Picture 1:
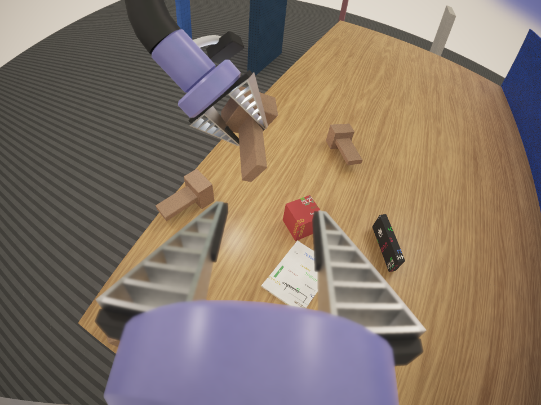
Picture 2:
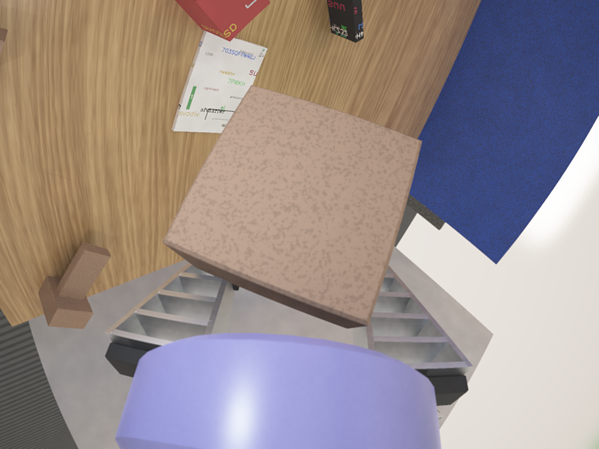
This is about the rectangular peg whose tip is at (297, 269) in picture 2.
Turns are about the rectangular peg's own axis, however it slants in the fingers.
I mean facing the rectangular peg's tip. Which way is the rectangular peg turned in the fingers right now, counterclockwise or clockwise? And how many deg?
counterclockwise, 16°

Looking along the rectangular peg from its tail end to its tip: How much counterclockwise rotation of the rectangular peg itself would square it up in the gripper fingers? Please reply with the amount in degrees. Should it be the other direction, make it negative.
16

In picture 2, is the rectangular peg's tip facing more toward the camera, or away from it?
away
